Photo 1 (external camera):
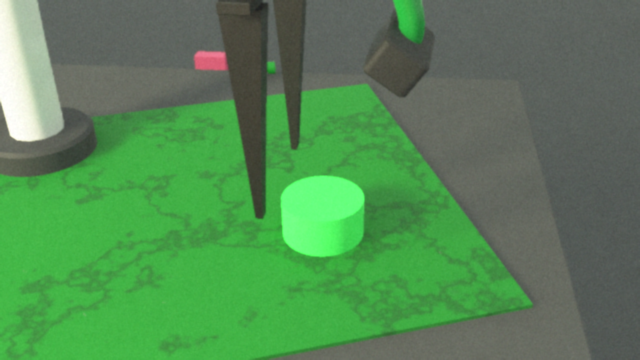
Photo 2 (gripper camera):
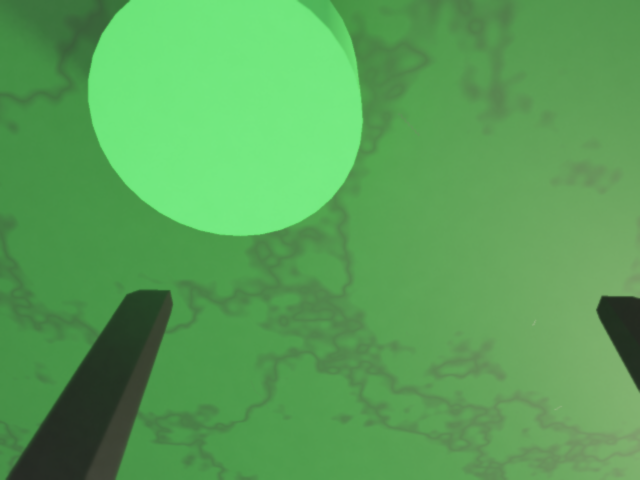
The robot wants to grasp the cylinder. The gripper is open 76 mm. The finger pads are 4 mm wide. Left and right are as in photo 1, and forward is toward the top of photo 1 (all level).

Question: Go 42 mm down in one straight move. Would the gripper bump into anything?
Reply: Yes.
